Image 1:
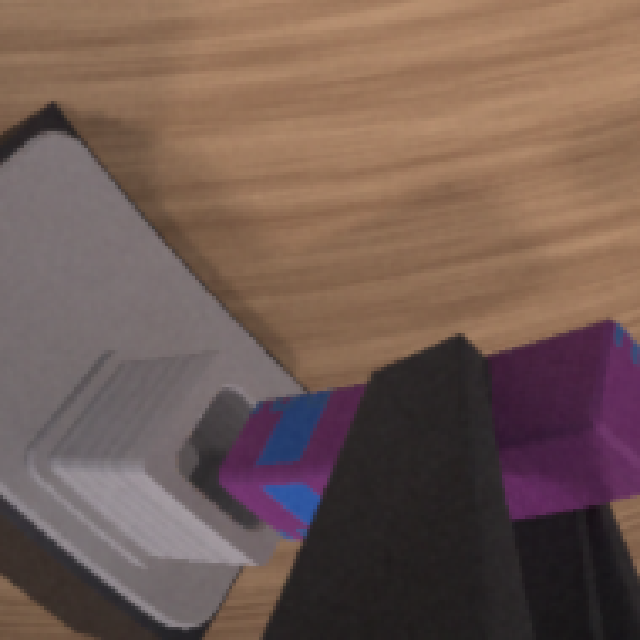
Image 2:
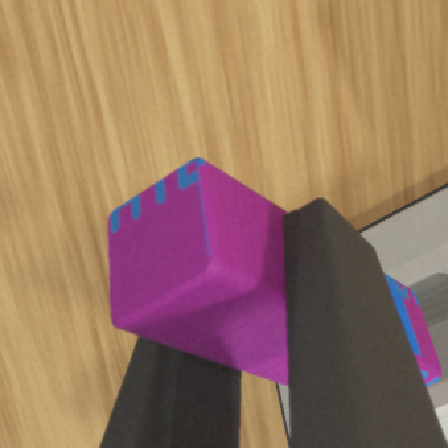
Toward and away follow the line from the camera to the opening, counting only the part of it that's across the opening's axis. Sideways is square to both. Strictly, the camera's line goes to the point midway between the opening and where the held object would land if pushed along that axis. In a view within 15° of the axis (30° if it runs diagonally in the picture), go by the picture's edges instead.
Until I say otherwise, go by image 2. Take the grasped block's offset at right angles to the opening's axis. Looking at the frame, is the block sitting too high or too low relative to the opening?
Too low
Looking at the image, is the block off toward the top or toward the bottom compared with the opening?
It's off toward the bottom of the image.
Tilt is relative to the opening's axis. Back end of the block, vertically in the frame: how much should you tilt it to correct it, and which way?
2°, down
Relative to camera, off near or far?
Near
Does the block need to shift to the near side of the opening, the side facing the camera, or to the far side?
far
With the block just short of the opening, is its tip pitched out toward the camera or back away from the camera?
Out toward the camera
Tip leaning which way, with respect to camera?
Toward the camera.
